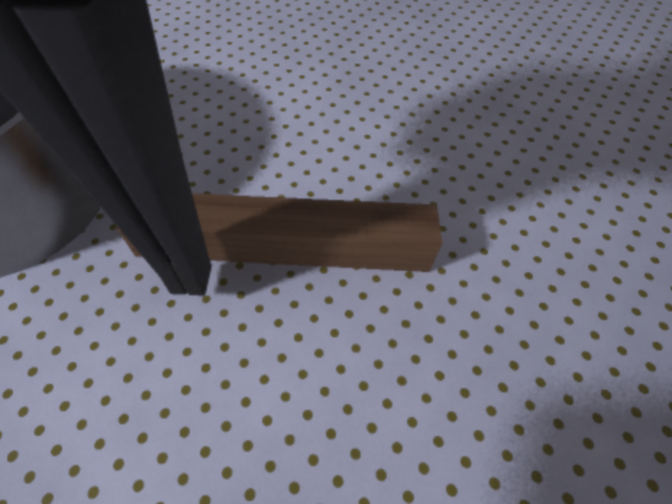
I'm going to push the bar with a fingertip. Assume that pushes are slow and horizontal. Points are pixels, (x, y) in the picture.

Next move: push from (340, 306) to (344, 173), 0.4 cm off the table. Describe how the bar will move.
It slides, and turns counterclockwise by about 45° (seen from above).
